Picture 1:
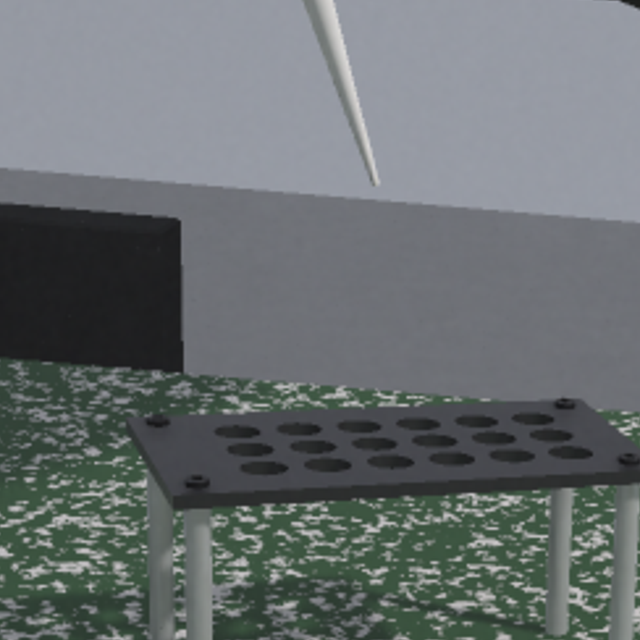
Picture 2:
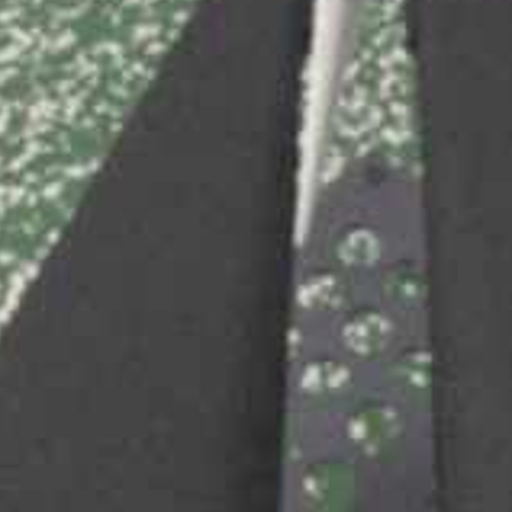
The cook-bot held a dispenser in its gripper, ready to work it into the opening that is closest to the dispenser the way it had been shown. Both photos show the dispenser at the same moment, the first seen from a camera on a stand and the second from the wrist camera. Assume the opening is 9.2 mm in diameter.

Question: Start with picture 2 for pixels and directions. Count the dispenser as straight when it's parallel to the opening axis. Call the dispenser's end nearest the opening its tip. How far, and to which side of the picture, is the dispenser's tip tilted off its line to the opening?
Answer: 14° to the left
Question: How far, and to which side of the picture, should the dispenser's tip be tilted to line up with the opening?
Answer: 14° to the right
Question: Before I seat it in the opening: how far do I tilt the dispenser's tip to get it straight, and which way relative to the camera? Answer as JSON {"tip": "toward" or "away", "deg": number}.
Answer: {"tip": "away", "deg": 12}
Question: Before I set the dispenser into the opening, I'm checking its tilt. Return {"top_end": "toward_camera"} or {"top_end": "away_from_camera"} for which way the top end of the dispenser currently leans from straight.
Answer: {"top_end": "away_from_camera"}
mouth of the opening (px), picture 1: [374, 443]
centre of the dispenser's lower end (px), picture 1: [375, 184]
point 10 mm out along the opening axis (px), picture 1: [375, 395]
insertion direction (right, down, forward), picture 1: [-0.08, 0.93, 0.35]
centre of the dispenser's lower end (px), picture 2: [301, 242]
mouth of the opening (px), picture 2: [324, 380]
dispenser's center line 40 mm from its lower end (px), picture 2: [337, 28]
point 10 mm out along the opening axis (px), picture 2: [320, 359]
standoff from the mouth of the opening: 52.5 mm
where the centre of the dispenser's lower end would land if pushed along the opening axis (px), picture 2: [324, 376]
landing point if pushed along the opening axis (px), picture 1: [372, 444]
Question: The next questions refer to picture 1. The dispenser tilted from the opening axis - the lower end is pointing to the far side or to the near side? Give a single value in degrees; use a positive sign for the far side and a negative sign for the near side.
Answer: 6
